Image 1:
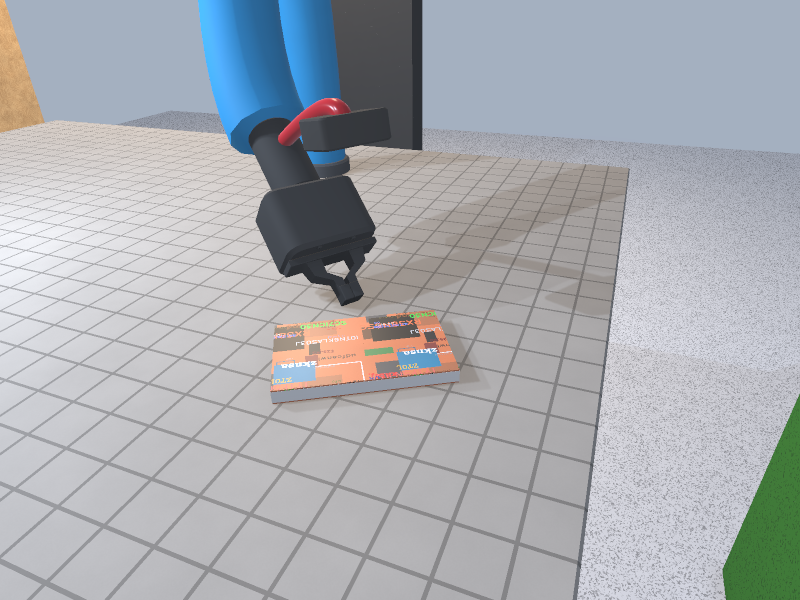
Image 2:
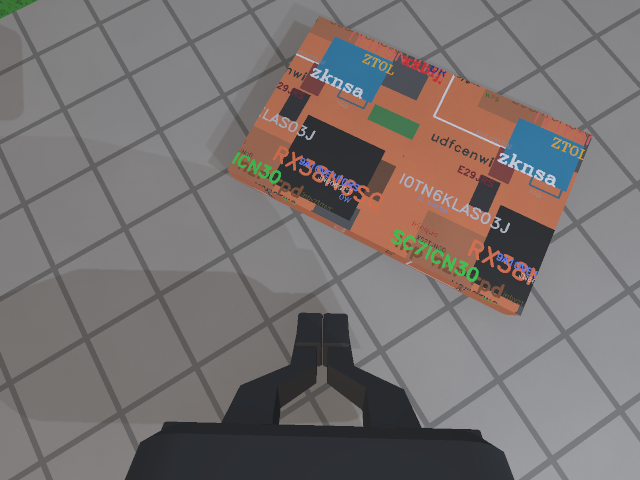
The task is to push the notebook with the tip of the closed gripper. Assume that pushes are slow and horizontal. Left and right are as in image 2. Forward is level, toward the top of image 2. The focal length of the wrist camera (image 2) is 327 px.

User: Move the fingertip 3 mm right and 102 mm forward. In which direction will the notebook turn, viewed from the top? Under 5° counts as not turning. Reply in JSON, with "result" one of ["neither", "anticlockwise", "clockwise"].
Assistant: {"result": "clockwise"}

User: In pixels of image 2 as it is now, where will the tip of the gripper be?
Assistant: (329, 97)

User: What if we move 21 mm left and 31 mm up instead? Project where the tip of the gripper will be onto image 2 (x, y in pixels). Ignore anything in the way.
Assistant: (255, 332)

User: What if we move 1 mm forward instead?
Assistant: (322, 322)

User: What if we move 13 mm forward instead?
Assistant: (322, 292)

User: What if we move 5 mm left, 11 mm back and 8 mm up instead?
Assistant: (310, 356)
